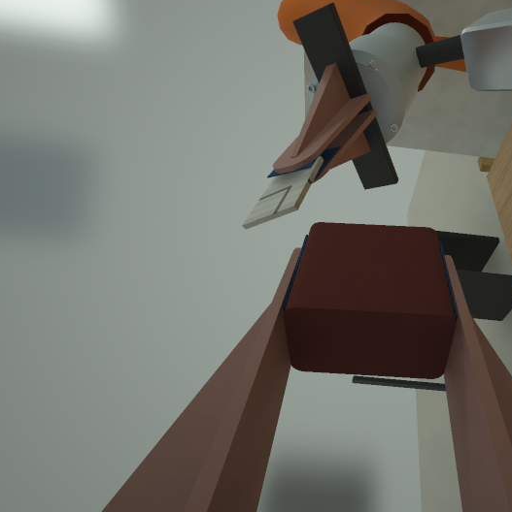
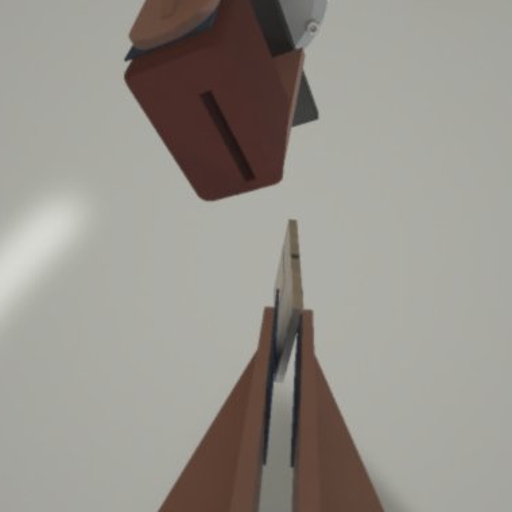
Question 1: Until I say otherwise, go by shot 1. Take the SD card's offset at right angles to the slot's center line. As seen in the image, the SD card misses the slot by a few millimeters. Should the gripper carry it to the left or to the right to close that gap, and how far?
To the right, 32 mm
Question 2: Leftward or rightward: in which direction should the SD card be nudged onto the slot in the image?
Rightward
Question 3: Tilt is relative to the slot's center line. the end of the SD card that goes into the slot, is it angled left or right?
left
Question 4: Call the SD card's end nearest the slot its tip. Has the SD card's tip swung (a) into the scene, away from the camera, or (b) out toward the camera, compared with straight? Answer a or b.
a
